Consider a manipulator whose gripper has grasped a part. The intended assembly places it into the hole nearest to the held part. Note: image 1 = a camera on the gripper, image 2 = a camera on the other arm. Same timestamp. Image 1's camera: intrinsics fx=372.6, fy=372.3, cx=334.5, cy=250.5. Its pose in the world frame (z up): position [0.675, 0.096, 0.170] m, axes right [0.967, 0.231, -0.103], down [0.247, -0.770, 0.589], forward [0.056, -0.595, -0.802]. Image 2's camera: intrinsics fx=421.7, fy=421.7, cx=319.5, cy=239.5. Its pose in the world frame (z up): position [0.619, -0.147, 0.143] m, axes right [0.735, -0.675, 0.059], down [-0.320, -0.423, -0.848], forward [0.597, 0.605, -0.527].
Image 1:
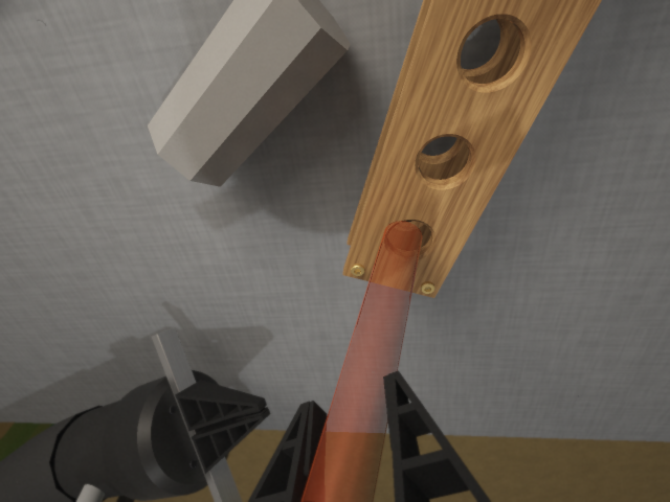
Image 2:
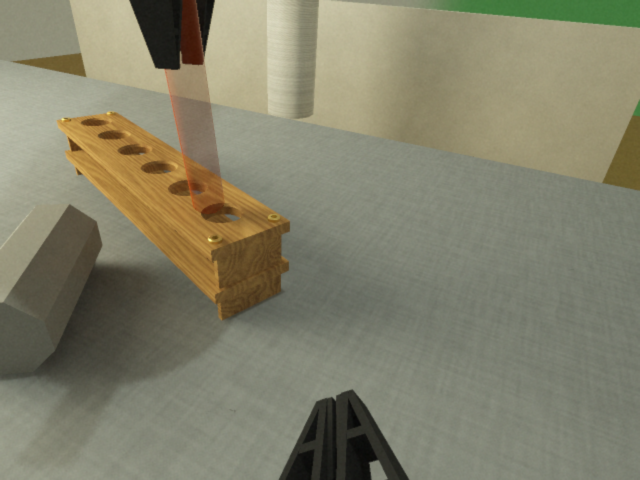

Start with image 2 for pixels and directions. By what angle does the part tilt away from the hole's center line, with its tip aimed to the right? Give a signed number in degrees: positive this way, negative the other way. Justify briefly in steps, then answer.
Tip at (209, 204)
50 mm back along its center line: (192, 108)
If it were straight, that would be at (199, 99)
The difference has a component of 7.8 px to the left
At about 2.51 px/mm, that's 7.8 / 2.51 = 3.1 mm
Its tail end leans asin(3.1 / 50) = 4° that way, so its tip points to the right
Answer: 4

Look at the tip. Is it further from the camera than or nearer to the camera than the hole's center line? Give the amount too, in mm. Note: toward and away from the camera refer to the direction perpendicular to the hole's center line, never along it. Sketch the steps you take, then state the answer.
Image 2: tip at (209, 204), hole at (222, 212)
Image 1: tip at (403, 234), hole at (410, 241)
Let g be the gap along the axis, d the offset away from image 2's camera, and s the offset to the right in image 2
s ≈ -6.3 mm
In image 2 it looks 4.0 mm out along the axis: 0.88 g + 0.47 d + 0.01 s = 4.0
In image 1 it looks -2.3 mm across the axis (right is positive): 0.8 d + 0.59 s = -2.3
Solving: g = 3.7 mm, d = 1.8 mm
Answer: Further, 1.8 mm

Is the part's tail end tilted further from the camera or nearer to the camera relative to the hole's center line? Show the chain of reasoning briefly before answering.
If it were straight, the part would be seen about 63° from end-on
It's seen about 51° from end-on
Its tail end leans 63 - 51 = 12° nearer to the camera, so its tip points further from the camera
Answer: Nearer

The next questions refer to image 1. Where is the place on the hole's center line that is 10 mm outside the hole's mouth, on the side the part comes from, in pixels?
(411, 256)

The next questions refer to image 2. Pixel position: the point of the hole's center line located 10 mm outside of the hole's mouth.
(221, 194)

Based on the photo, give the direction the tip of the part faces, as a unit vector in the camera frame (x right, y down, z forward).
[-0.05, 0.72, 0.70]

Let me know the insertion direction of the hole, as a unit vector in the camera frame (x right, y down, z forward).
[-0.06, 0.85, 0.53]

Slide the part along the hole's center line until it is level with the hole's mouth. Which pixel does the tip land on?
(209, 211)

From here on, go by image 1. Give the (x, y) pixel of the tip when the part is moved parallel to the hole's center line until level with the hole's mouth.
(402, 229)
